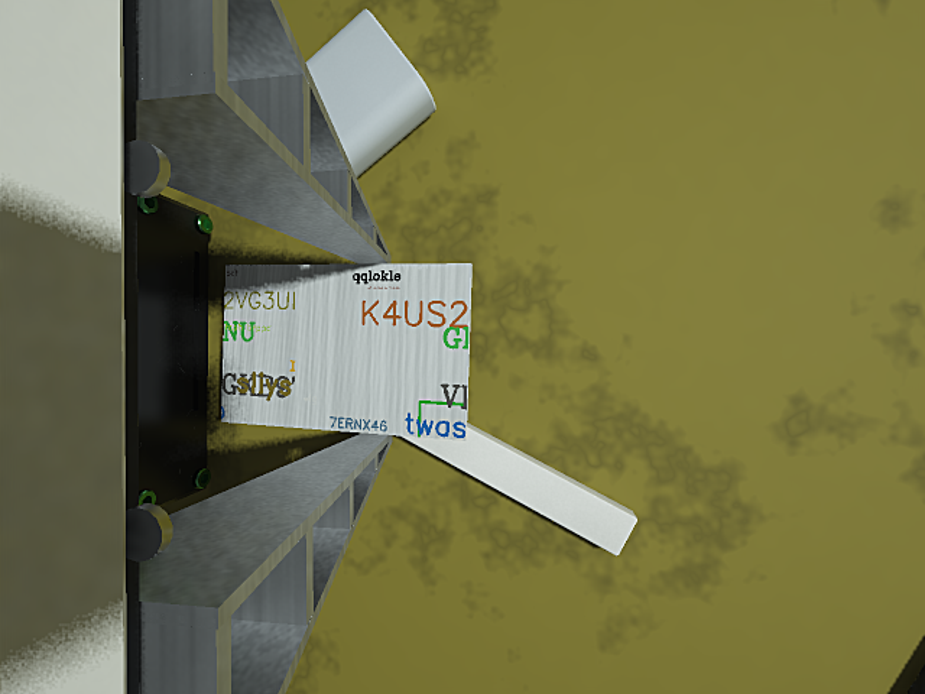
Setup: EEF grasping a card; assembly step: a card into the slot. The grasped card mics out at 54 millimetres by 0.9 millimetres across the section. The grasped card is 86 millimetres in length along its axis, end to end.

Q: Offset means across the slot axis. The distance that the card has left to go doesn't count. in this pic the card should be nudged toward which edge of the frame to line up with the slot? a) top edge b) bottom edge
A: a

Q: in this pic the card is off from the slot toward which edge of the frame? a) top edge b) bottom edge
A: b

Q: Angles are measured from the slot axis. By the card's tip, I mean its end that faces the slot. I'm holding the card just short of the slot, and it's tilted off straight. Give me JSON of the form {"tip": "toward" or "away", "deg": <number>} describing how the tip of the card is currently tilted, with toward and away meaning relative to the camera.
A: {"tip": "away", "deg": 2.2}

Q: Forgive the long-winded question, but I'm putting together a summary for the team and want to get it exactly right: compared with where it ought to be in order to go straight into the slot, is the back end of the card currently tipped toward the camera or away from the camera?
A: Toward

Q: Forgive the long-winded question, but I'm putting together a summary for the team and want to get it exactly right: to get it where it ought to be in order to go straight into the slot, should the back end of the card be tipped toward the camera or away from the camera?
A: Away
